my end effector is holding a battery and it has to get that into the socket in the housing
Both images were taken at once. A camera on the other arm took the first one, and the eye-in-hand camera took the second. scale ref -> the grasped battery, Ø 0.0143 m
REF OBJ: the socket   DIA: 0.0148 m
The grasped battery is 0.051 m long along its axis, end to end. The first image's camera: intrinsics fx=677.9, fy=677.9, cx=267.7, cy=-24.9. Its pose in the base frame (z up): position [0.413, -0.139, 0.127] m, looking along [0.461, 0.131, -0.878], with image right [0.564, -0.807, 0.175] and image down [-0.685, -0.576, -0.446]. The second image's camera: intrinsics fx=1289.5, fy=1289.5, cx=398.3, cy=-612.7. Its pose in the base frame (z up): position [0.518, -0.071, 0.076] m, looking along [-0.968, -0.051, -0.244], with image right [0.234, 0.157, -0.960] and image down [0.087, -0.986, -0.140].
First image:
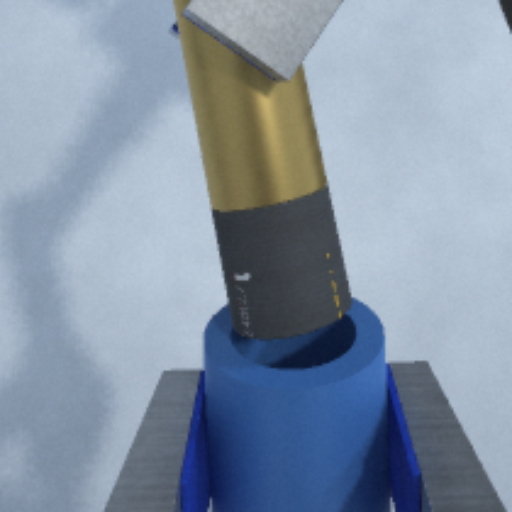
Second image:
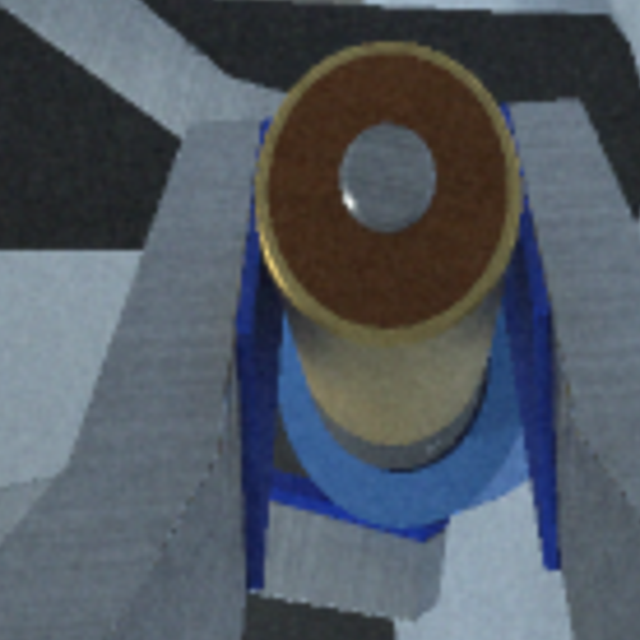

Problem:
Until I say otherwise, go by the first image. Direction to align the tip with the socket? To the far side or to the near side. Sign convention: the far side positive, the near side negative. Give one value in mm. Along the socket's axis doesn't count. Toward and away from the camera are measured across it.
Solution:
0
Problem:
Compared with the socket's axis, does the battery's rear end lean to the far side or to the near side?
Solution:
far side
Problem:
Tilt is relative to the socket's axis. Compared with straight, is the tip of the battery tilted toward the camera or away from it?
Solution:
The tip is tilted 10° toward the camera.
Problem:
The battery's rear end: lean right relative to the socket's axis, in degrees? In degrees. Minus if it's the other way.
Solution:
-9
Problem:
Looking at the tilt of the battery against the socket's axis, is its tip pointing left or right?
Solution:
right
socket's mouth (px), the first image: (293, 330)
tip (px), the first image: (293, 315)
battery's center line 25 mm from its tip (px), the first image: (251, 103)
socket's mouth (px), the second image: (400, 354)
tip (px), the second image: (395, 354)
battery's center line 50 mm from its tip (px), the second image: (388, 181)
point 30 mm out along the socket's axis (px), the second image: (305, 340)
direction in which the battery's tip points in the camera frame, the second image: [0.01, 0.71, 0.70]
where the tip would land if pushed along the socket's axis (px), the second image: (399, 355)
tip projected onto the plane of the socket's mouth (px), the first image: (293, 331)
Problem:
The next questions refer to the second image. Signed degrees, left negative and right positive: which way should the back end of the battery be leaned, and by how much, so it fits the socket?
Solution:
-11°
